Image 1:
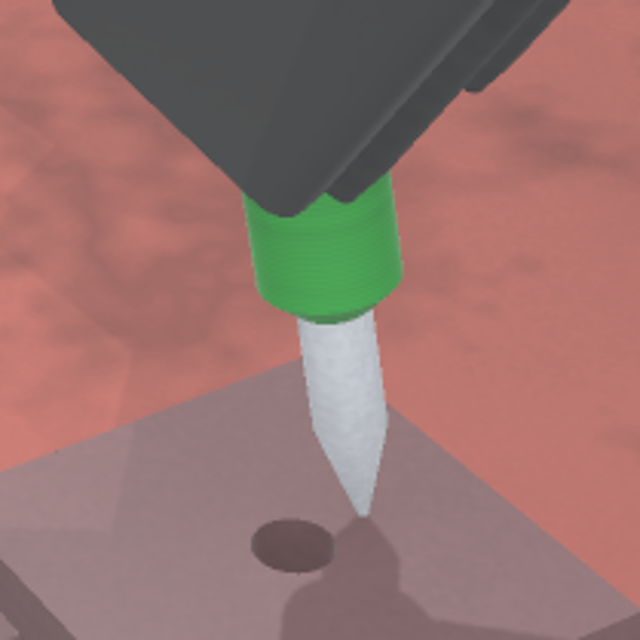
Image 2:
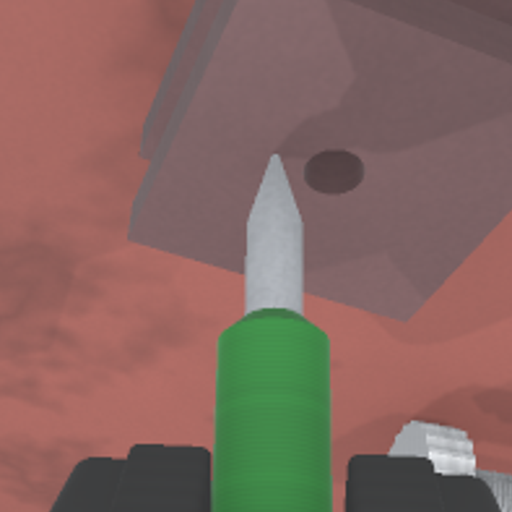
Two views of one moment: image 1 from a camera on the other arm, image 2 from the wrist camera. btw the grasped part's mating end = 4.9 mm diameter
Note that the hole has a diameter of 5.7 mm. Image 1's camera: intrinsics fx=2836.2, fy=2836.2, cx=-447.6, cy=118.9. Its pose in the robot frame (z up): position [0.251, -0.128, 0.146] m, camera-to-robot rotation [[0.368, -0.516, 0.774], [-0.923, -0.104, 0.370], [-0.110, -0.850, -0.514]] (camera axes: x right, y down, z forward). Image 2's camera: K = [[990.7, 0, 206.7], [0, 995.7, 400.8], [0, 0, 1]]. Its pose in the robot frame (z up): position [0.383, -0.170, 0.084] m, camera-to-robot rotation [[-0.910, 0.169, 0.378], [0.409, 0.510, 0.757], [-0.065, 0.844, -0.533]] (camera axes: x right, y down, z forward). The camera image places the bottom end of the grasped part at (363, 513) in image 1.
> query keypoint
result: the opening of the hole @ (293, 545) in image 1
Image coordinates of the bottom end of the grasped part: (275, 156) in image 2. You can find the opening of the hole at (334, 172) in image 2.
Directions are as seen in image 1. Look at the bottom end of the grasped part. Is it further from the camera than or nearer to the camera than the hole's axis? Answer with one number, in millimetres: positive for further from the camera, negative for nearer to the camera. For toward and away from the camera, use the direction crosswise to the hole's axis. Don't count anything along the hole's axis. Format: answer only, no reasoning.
3.7
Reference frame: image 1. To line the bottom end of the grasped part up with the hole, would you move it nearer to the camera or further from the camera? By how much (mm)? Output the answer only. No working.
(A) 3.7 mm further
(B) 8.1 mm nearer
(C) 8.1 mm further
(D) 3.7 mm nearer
D
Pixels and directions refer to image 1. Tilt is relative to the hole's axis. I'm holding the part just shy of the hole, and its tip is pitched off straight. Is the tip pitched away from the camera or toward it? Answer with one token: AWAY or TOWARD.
TOWARD
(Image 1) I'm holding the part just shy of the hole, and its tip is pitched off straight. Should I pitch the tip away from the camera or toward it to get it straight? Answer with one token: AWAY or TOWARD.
AWAY
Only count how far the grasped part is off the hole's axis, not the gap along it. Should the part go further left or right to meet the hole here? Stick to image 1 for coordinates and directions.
left
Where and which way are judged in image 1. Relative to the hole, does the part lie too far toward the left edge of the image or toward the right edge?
It lies too far toward the right edge.
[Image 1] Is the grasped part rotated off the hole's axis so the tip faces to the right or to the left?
right
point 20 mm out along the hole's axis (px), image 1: (301, 304)
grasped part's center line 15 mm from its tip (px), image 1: (336, 328)
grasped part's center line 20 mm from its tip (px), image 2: (273, 355)
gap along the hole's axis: 0.2 mm
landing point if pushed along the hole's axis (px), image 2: (275, 154)
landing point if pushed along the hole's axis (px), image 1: (363, 515)
